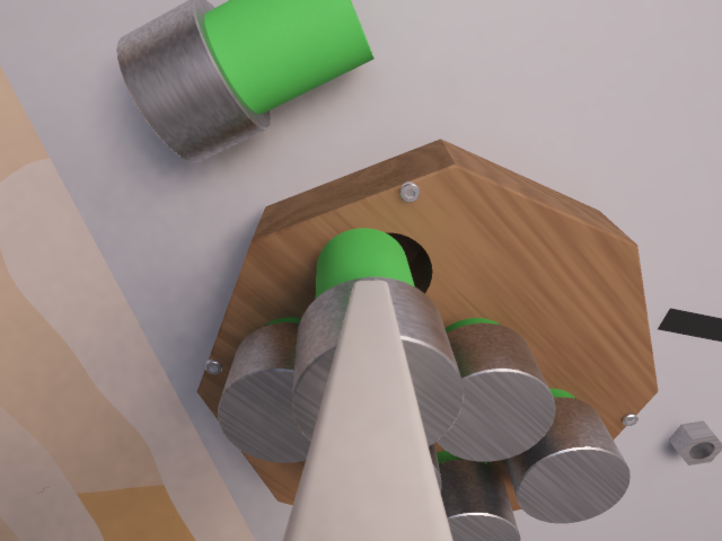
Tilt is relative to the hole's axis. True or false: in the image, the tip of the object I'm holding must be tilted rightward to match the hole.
True
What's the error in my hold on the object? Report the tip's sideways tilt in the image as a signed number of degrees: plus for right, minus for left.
-3°
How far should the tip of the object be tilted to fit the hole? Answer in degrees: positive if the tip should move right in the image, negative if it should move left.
+3°
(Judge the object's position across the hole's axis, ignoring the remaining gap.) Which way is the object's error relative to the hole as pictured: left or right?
Left
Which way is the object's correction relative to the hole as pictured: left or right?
Right
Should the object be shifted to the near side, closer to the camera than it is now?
No
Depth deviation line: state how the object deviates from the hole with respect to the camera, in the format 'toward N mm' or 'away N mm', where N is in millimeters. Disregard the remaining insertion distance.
toward 3.2 mm
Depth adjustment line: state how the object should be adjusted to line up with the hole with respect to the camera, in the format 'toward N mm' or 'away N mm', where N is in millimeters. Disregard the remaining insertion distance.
away 3.2 mm
